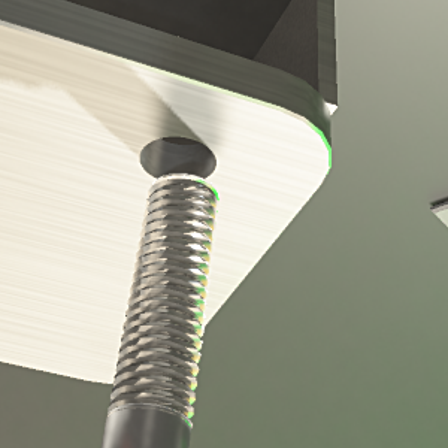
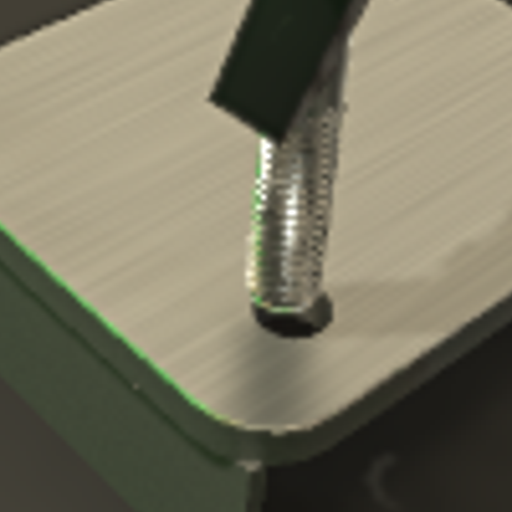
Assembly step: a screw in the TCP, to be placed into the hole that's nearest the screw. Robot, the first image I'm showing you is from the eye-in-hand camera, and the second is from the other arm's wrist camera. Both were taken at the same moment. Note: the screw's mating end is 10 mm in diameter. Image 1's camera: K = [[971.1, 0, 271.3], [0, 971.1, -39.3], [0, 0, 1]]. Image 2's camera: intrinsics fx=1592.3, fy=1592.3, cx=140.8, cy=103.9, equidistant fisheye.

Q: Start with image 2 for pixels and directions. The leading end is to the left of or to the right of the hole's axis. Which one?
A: left
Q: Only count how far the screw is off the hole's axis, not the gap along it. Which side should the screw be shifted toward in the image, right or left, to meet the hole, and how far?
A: Right, 2 mm
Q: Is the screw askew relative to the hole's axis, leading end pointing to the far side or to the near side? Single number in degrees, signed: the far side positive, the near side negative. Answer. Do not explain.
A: -2.6
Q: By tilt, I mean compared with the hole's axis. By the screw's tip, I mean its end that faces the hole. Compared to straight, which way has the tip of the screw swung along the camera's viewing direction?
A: Toward the camera
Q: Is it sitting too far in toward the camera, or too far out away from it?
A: Too far in toward the camera
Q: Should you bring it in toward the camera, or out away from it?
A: Out away from it
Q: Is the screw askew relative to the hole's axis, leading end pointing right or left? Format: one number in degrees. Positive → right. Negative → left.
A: 0.4
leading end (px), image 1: (184, 192)
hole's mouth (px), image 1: (178, 160)
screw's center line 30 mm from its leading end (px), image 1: (150, 416)
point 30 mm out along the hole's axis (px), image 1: (152, 372)
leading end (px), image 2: (282, 288)
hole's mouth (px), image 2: (292, 309)
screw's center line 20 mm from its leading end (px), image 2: (296, 165)
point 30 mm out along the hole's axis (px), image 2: (315, 131)
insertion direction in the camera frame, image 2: [-0.03, 0.79, 0.62]
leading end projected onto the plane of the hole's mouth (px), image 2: (280, 312)
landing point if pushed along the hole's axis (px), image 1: (187, 166)
